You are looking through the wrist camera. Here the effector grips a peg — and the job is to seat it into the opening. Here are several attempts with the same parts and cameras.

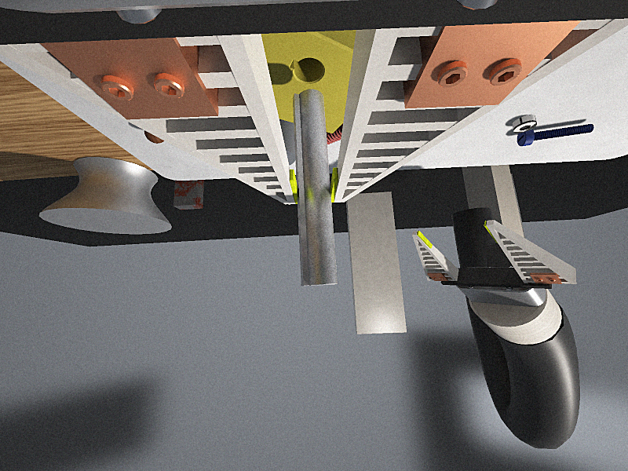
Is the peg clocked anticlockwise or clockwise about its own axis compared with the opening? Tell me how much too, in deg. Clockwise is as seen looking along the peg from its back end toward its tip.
anticlockwise, 9°

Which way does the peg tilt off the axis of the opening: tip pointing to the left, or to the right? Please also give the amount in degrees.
left, 1°

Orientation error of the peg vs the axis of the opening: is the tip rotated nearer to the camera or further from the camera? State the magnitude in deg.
0°

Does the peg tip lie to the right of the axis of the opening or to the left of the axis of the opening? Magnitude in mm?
right, 0.1 mm

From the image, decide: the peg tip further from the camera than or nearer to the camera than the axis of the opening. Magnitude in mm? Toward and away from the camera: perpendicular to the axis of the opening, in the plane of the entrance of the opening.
further, 2.0 mm

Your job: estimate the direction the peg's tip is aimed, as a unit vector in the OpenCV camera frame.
[-0.06, -0.98, 0.20]

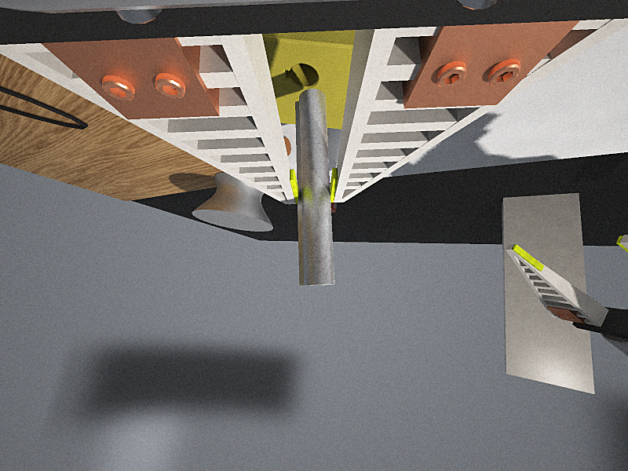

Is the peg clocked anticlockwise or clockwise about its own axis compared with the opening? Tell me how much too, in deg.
anticlockwise, 24°

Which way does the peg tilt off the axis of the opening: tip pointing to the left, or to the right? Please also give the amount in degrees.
left, 9°

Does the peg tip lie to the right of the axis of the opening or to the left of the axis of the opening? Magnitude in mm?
right, 5.5 mm

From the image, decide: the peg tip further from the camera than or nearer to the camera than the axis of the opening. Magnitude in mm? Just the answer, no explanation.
nearer, 1.7 mm

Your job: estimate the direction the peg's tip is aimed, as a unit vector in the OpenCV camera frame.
[-0.03, -0.98, 0.19]

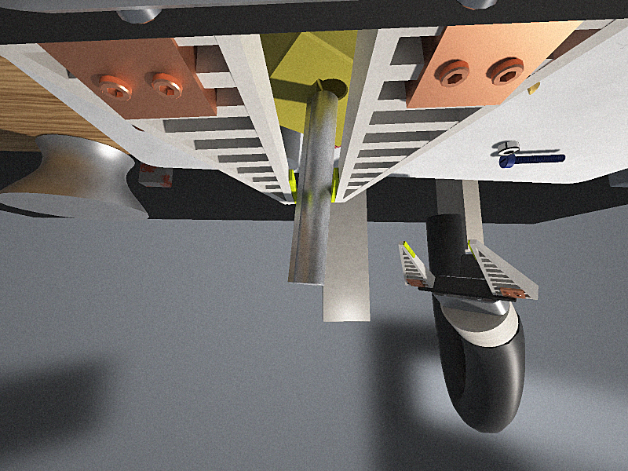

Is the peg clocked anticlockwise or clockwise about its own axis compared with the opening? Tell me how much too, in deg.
anticlockwise, 39°

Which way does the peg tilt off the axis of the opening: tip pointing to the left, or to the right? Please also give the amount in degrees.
right, 5°

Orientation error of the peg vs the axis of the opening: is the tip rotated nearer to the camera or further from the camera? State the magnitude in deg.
further, 5°

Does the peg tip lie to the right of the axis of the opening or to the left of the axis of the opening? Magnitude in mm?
left, 2.9 mm

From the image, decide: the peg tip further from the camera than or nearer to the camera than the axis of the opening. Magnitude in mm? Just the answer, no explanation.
further, 4.3 mm

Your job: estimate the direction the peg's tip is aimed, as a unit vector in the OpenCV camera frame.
[0.08, -0.97, 0.23]

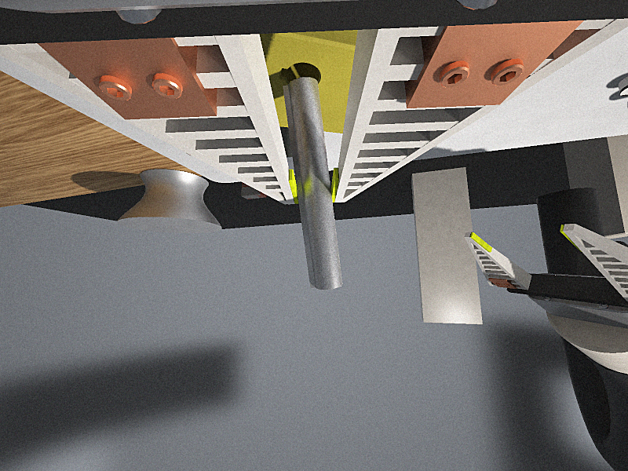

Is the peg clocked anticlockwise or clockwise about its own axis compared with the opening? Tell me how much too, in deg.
anticlockwise, 14°

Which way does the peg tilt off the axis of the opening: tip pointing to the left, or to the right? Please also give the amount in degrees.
left, 7°

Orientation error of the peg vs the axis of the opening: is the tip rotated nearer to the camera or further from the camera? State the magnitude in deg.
nearer, 14°

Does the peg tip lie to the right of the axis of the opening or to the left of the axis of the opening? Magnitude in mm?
left, 0.1 mm

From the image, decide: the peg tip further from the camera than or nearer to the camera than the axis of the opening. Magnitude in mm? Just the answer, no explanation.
further, 0.5 mm

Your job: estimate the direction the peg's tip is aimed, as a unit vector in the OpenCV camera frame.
[-0.13, -0.99, -0.11]

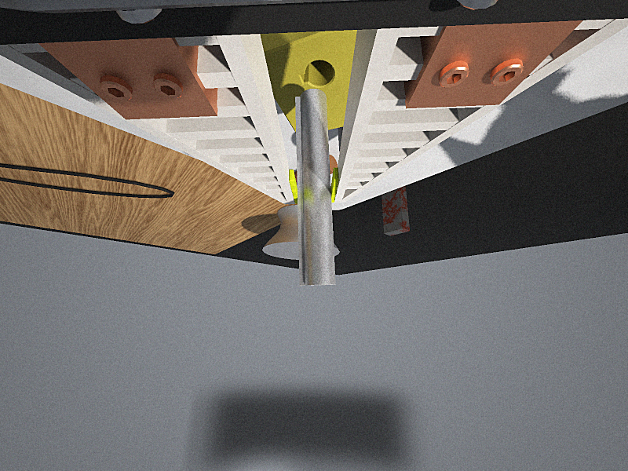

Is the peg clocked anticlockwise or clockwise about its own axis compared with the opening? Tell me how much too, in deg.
clockwise, 18°

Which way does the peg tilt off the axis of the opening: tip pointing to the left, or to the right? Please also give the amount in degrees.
left, 3°

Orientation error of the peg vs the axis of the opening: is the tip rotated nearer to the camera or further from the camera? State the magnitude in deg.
nearer, 6°

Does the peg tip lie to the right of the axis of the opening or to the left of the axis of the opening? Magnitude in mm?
left, 2.7 mm

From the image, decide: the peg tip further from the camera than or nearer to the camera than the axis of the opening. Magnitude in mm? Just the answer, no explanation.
further, 1.1 mm

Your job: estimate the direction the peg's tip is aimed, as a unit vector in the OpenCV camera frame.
[-0.03, -0.98, 0.19]

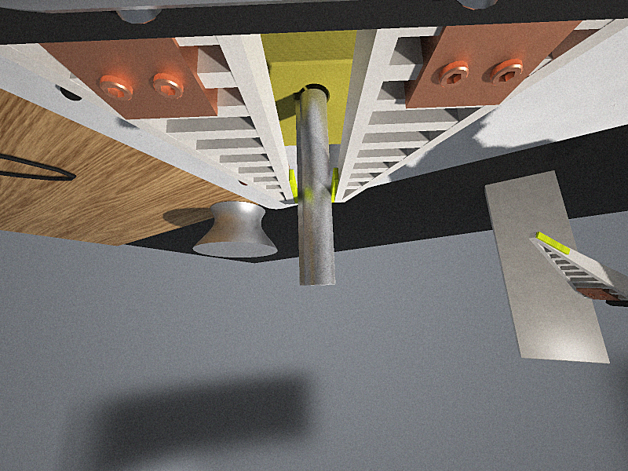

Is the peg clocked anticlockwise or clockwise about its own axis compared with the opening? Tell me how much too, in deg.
anticlockwise, 18°

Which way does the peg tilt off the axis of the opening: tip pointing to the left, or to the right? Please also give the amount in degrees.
0°

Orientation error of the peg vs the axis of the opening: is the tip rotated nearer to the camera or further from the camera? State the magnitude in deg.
nearer, 3°

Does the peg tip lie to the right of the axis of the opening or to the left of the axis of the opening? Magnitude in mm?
left, 0.3 mm

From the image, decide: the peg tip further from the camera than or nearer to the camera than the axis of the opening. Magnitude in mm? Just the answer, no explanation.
further, 0.3 mm

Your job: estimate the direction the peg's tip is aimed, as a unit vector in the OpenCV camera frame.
[-0.03, -0.98, 0.19]

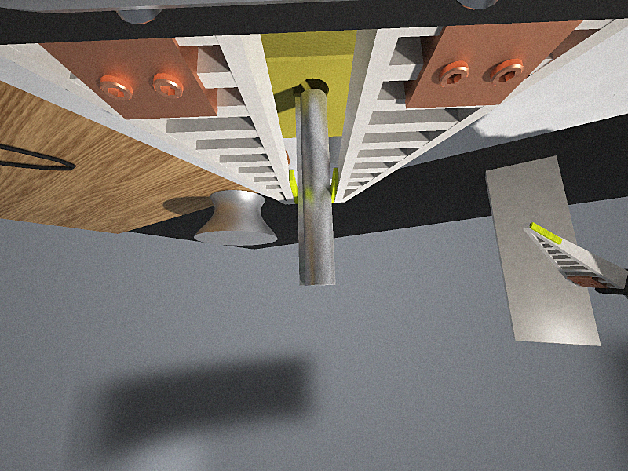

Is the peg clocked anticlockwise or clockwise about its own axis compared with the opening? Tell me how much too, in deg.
0°

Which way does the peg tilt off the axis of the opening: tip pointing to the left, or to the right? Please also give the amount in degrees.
0°

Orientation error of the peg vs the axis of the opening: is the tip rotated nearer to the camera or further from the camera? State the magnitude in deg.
0°

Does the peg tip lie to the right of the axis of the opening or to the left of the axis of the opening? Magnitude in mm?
0.0 mm

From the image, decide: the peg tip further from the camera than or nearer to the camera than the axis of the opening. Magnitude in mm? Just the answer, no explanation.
0.0 mm

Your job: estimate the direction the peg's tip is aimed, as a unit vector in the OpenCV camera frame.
[-0.03, -0.98, 0.19]

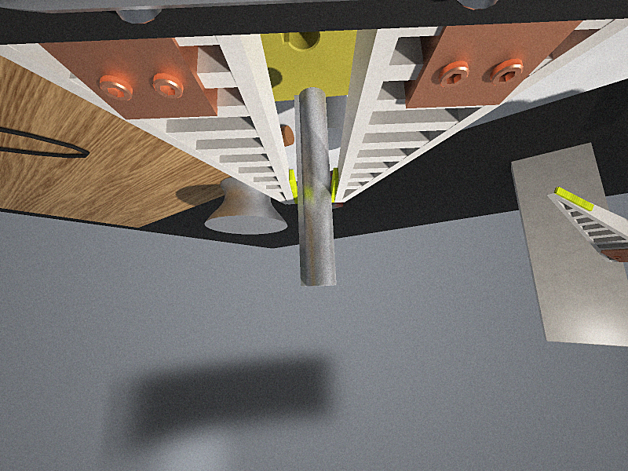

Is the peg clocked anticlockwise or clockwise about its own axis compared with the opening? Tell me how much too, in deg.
clockwise, 5°

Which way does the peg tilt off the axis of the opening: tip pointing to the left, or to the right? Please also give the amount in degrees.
left, 1°

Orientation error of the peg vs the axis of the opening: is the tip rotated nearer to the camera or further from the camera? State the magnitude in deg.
nearer, 2°

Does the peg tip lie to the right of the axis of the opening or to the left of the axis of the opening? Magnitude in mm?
right, 3.1 mm

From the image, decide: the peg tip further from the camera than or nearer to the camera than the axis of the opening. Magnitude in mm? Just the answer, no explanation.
further, 10.0 mm

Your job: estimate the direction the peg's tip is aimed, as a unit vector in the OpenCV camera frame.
[-0.04, -0.98, 0.17]
